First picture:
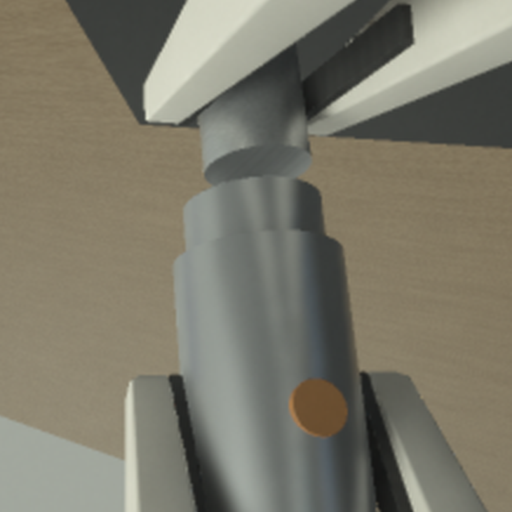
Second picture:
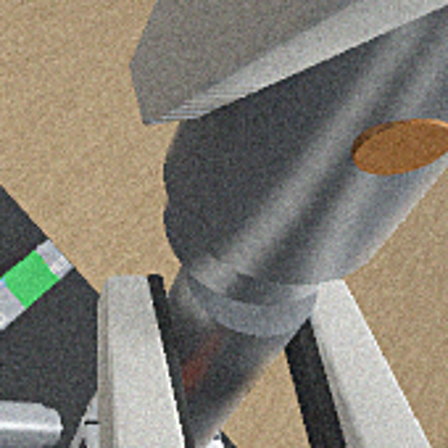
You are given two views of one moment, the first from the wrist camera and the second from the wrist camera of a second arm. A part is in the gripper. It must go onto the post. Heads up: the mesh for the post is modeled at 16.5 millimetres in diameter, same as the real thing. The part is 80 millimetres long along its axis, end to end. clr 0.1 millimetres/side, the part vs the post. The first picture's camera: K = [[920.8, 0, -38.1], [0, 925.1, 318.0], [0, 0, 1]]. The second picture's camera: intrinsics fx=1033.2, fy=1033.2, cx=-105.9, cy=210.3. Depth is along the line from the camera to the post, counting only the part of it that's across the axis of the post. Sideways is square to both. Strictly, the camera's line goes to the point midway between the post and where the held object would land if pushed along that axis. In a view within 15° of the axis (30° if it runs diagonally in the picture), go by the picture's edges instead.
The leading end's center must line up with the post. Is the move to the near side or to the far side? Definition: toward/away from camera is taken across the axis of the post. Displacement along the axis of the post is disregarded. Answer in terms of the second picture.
near side
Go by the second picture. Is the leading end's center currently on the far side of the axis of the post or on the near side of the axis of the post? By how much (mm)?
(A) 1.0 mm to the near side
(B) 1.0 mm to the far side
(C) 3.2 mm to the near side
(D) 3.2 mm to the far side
D
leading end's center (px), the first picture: (250, 204)
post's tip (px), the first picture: (257, 168)
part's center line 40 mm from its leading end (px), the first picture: (274, 450)
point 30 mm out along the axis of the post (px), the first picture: (278, 350)
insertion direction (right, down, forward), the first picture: [-0.01, -0.96, 0.29]
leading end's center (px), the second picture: (250, 229)
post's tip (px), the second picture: (251, 276)
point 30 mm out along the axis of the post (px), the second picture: (338, 136)
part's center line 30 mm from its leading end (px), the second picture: (341, 75)
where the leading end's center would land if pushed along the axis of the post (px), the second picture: (240, 246)
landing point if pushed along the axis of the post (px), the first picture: (247, 180)
